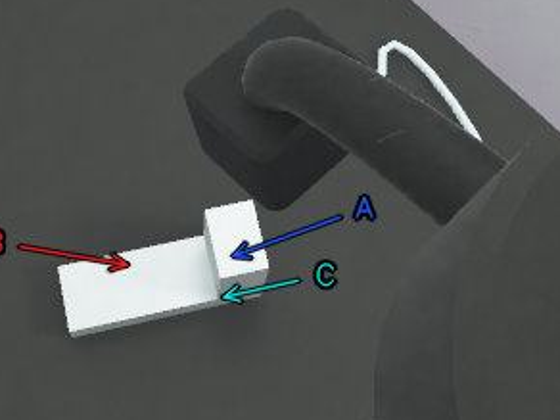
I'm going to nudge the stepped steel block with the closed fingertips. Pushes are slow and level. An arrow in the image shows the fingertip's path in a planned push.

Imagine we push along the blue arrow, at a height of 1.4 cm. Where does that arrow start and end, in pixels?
From (340, 217) to (233, 256)

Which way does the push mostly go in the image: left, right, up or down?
left

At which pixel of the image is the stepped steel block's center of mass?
(189, 269)

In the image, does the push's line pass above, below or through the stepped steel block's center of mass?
Through it

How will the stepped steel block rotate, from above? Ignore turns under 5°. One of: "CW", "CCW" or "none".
none
